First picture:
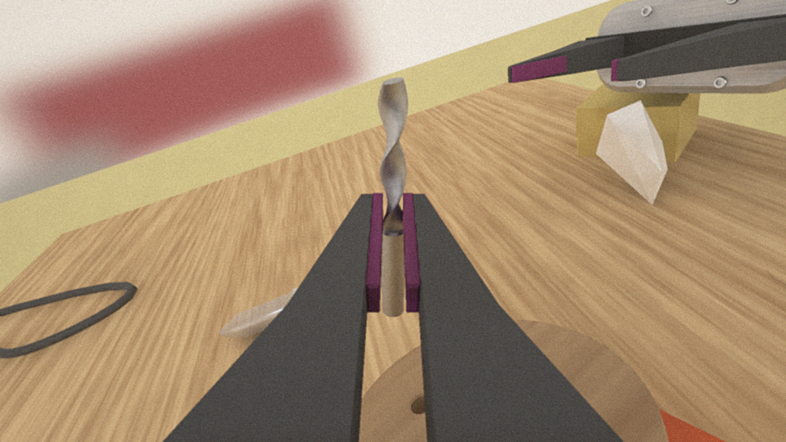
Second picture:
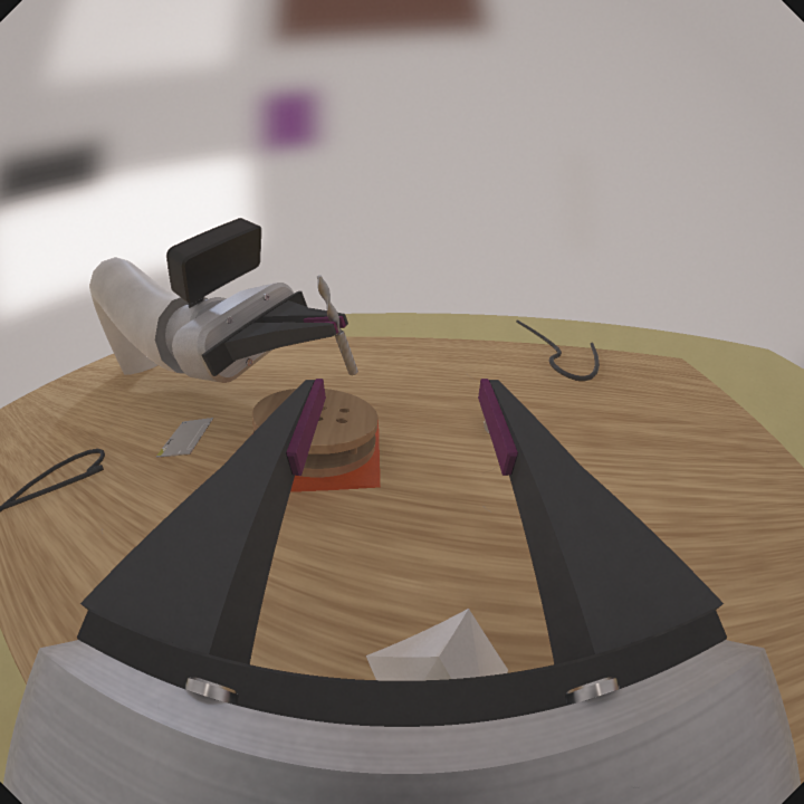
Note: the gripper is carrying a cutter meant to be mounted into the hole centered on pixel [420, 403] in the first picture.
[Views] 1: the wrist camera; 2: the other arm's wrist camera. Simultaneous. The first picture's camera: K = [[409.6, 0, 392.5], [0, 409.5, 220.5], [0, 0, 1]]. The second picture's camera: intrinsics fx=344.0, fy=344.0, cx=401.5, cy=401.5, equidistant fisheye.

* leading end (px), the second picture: [353, 373]
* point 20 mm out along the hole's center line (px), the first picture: [393, 346]
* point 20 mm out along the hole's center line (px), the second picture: [346, 379]
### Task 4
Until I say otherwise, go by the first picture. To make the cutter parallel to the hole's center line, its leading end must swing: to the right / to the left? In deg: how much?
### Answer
right, 17°
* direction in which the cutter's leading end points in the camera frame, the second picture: [0.24, 0.79, 0.57]
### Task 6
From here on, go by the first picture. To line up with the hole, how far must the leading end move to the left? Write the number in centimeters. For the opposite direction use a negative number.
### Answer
+0.37
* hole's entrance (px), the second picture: [344, 410]
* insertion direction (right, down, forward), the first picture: [0.37, 0.87, 0.32]
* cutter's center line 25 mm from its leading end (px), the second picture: [339, 335]
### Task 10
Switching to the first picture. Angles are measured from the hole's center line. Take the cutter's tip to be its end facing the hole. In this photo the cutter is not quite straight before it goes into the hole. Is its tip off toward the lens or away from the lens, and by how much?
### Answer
Away from the lens, 19°
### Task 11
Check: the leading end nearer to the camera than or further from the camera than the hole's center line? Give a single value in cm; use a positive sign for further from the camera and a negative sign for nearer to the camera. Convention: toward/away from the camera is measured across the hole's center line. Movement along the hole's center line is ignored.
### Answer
+0.54
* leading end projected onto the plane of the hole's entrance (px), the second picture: [350, 414]
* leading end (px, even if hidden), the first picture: [393, 310]
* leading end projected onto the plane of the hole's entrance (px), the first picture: [426, 384]
